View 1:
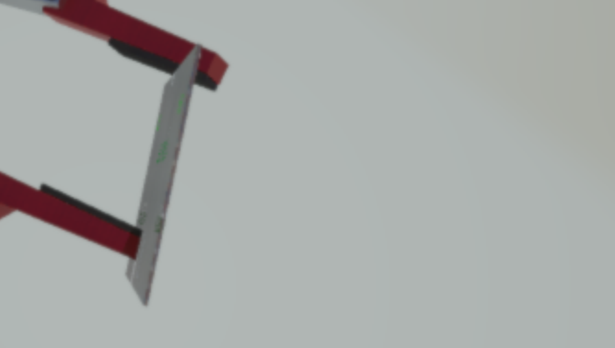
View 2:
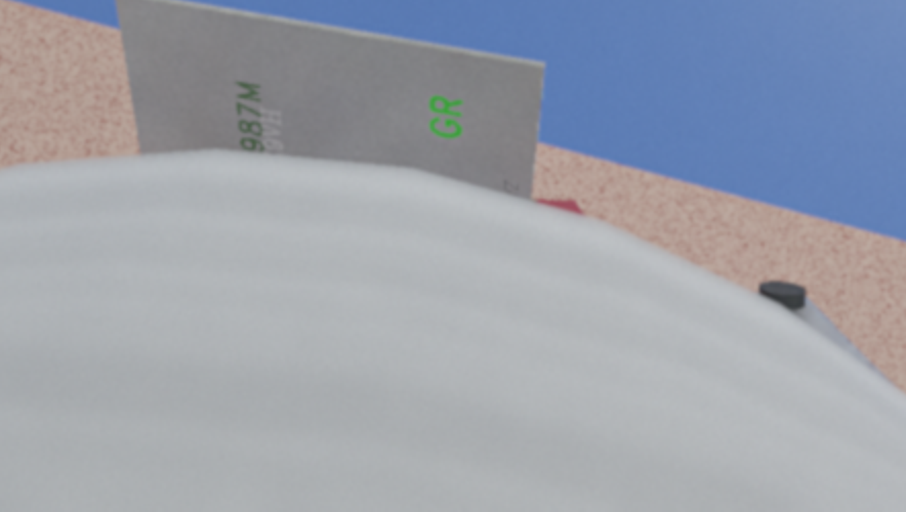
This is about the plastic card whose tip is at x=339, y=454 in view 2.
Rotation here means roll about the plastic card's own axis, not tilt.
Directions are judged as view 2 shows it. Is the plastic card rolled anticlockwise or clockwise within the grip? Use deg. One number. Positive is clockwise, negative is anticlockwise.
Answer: +14
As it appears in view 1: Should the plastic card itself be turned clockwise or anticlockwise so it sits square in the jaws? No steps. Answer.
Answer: clockwise
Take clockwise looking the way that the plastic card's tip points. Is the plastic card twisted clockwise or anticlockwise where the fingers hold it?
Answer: clockwise
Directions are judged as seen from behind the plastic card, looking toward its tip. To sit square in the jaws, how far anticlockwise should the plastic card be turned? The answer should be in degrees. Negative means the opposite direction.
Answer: +14
